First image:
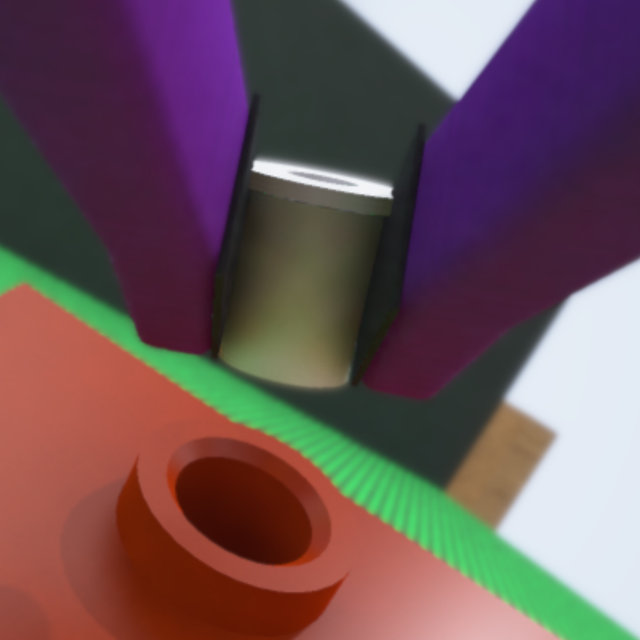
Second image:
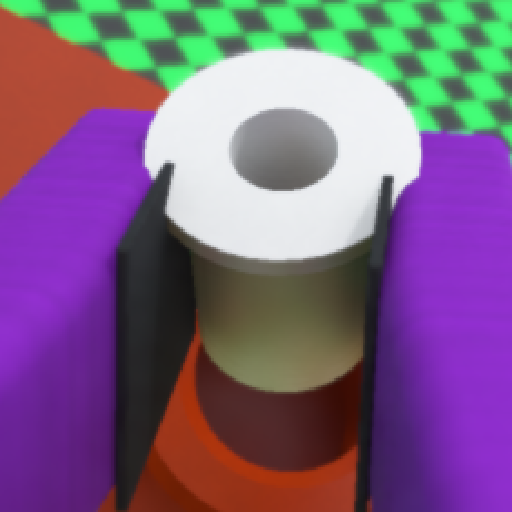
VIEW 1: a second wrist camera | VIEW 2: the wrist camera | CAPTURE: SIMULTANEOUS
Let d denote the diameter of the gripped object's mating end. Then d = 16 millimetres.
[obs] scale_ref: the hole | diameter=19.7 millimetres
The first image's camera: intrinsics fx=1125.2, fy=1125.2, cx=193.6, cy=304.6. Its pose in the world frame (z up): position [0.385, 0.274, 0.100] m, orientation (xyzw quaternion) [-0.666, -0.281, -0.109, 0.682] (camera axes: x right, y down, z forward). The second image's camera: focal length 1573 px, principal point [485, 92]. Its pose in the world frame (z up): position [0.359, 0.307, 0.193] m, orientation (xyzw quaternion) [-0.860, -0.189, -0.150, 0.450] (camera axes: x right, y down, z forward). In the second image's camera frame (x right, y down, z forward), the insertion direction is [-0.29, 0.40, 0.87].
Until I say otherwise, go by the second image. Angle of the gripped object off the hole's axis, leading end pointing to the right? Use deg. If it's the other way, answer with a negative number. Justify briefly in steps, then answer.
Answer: Leading end at [288, 314]
20 mm back along its center line: [284, 174]
If it were straight, that would be at [334, 244]
The difference has a component of 50.7 px to the left
At about 12.47 px/mm, that's 50.7 / 12.47 = 4.1 mm
Its tail end leans asin(4.1 / 20) = 12° that way, so its leading end points to the right
Answer: 12
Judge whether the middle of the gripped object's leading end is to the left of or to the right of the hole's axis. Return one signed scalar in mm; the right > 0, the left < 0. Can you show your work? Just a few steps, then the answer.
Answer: Leading end at [288, 314], hole at [293, 371]
Gap along the axis ≈ 20.8 mm
Pushed straight in, it lands at [250, 371]
Its miss has a component of 43.6 px to the left
Scale that way ≈ 9.79 px/mm
Offset = 43.6 / 9.79 = 4.5 mm
Answer: -4.5
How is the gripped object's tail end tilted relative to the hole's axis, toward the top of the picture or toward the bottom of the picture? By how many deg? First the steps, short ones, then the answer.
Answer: Leading end at [288, 314]
20 mm back along its center line: [284, 174]
If it were straight, that would be at [334, 244]
The difference has a component of 70.7 px toward the top of the picture
At about 11.84 px/mm, that's 70.7 / 11.84 = 6.0 mm
Its tail end leans asin(6.0 / 20) = 17° that way, so its leading end points toward the bottom of the picture
Answer: Up, 17 deg
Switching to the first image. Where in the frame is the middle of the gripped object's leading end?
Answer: [283, 365]
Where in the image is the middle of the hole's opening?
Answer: [250, 498]
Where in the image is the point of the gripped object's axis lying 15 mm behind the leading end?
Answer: [308, 246]
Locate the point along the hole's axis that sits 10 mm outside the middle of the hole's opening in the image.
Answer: [280, 442]
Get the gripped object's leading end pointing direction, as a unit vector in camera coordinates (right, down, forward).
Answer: [-0.18, 0.96, 0.21]
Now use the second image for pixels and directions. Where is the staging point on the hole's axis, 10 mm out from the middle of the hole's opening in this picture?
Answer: [313, 346]
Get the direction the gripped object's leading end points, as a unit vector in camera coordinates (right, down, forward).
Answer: [-0.08, 0.67, 0.74]
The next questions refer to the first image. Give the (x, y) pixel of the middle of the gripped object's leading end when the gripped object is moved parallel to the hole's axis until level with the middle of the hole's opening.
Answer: [218, 487]
